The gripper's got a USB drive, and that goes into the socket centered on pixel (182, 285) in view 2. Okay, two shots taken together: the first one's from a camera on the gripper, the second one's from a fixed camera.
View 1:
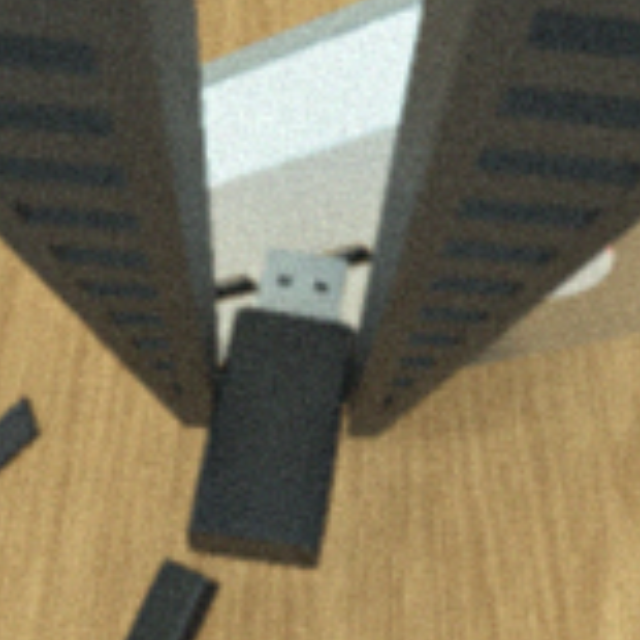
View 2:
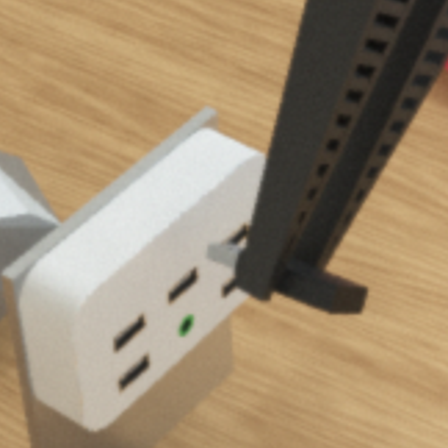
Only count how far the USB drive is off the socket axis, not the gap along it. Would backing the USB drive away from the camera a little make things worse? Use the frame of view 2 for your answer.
No

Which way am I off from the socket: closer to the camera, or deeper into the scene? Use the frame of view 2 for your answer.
Closer to the camera.

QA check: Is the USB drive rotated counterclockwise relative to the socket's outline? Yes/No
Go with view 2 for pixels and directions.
No

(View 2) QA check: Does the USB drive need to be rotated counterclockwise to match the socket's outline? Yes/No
Yes

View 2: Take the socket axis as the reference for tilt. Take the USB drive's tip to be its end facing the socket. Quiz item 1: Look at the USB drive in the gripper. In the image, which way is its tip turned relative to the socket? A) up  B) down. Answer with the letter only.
B

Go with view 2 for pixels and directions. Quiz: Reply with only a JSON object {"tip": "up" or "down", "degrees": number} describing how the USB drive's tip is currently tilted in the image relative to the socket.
{"tip": "down", "degrees": 5}

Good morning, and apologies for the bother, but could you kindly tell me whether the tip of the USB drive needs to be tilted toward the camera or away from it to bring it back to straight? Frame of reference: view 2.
Toward

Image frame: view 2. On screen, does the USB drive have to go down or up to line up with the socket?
Down

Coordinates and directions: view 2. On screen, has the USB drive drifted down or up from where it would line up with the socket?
Up
